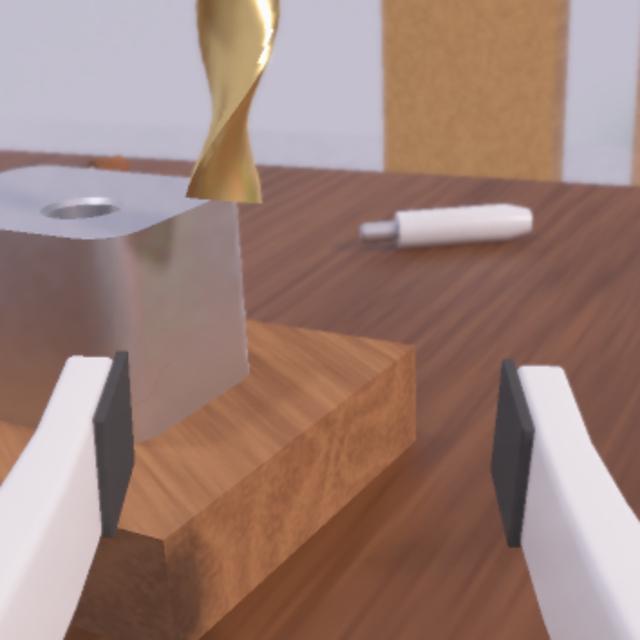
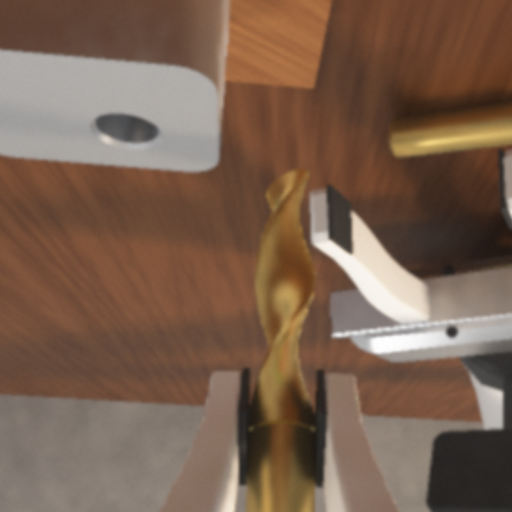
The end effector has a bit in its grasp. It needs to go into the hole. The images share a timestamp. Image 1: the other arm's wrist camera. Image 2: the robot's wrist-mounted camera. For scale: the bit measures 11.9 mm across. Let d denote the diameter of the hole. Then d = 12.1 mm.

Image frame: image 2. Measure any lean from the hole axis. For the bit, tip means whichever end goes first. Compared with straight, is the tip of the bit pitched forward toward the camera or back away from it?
The tip is pitched back away from the camera.
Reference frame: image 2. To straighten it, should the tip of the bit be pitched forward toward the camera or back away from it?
The tip should be pitched forward toward the camera.
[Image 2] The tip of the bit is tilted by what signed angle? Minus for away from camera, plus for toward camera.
-13.7°
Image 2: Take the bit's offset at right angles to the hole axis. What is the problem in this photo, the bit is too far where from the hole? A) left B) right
B
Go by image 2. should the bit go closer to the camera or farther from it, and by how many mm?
closer to the camera, 3.7 mm
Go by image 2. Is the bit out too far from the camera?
Yes
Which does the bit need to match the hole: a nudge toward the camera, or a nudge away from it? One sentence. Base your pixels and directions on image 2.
It needs a nudge toward the camera.
